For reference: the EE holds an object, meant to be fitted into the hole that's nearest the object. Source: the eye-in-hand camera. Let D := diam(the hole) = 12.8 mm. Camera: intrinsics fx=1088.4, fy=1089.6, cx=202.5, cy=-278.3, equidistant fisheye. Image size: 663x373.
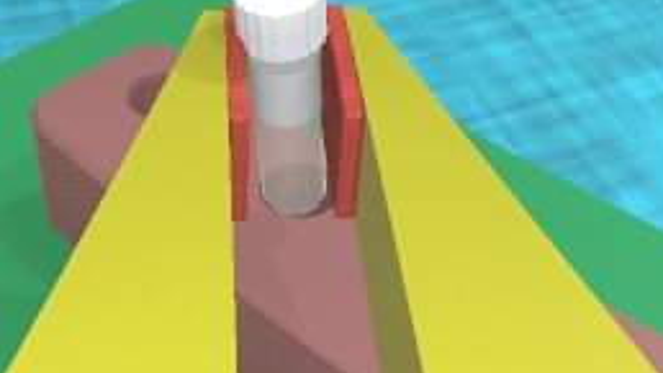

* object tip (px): [294, 193]
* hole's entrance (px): [300, 189]
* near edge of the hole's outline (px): [299, 217]
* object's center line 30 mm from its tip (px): [282, 41]
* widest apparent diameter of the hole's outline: 82 px
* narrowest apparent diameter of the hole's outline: 55 px
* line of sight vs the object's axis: 40.4°
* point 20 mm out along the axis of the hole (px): [302, 91]
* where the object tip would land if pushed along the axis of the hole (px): [293, 234]
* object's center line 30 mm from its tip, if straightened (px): [297, 27]
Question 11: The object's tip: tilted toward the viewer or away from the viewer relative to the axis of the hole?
away
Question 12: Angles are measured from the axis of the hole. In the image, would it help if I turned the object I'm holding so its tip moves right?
No
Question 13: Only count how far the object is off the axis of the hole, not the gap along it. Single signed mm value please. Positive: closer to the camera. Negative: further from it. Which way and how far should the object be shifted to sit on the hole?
-9.9
